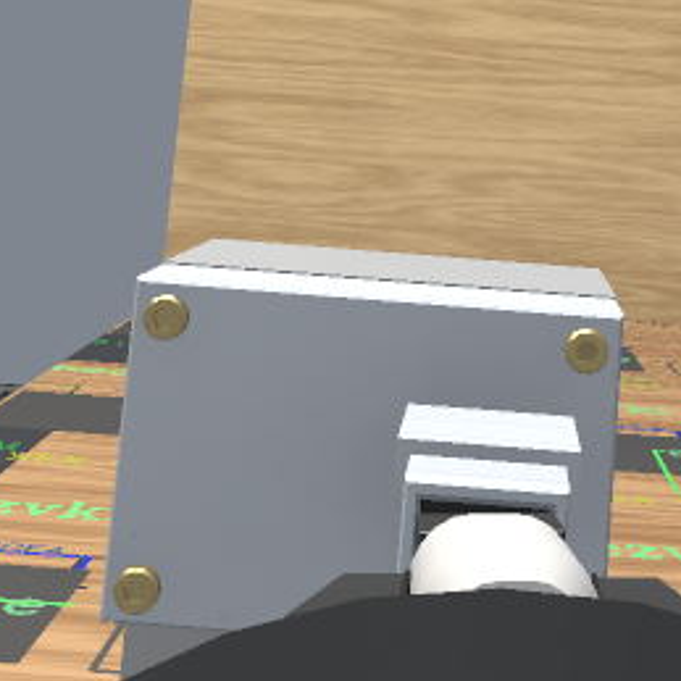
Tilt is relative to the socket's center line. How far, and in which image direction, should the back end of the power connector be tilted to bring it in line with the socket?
5° to the left
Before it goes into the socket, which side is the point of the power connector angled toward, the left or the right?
It's angled toward the left.
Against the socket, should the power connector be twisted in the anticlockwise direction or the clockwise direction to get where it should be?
clockwise
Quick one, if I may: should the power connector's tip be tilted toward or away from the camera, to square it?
Toward
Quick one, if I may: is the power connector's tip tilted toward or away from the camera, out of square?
Away
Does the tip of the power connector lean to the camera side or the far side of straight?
It leans to the far side, by 7°.
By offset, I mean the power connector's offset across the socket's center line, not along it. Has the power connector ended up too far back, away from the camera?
No
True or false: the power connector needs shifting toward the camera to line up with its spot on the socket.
False
